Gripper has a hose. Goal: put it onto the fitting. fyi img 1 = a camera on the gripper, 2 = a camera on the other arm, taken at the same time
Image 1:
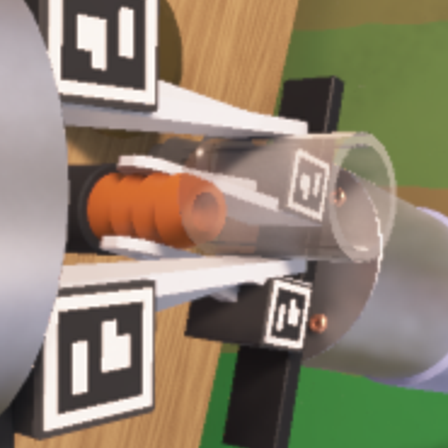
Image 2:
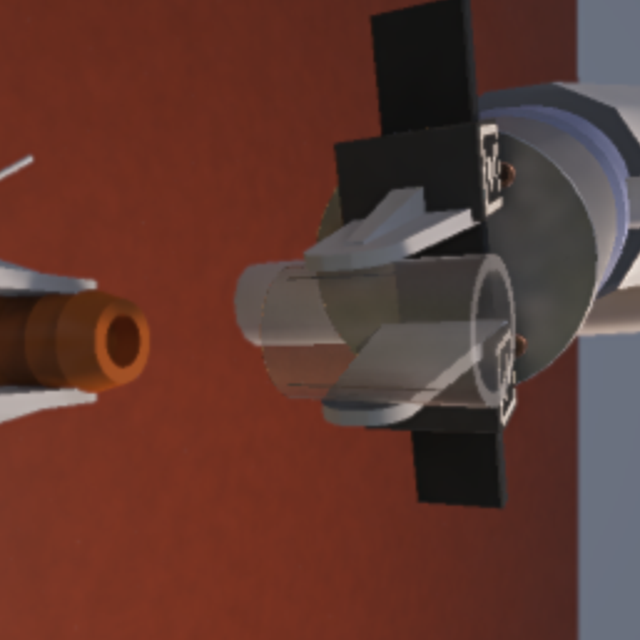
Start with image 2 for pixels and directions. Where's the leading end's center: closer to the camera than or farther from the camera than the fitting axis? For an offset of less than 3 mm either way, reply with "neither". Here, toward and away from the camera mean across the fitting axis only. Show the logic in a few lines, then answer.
Image 2: leading end at [293, 331], fitting at [123, 341]
Image 1: leading end at [218, 196], fitting at [205, 211]
Let g be the gap along the axis, d the offset away from image 2's camera, and s the offset downward in image 2
s ≈ -1.3 mm
In image 2 it looks 26.7 mm out along the axis: 0.76 g + 0.65 d = 26.7
In image 1 it looks 2.2 mm out along the axis: 0.73 g - 0.66 d + 0.15 s = 2.2
Solving: g = 19.6 mm, d = 18.1 mm
Answer: Farther

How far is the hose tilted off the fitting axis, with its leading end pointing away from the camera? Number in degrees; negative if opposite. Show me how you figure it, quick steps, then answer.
If it were straight, the hose would be seen about 61° from end-on
It's seen about 61° from end-on
Its tail end leans 61 - 61 = 0°
Answer: 0
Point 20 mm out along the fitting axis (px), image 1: [281, 213]
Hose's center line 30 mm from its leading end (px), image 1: [360, 197]
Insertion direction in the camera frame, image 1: [-0.86, 0.00, 0.51]
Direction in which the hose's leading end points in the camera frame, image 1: [-0.86, 0.00, 0.51]
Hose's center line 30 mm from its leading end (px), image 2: [488, 331]
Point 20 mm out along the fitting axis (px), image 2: [233, 341]
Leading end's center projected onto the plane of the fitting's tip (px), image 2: [192, 332]
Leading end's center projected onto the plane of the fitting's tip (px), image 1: [141, 196]

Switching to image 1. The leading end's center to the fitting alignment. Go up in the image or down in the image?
Down

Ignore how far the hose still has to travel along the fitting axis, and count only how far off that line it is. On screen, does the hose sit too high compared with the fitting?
Yes
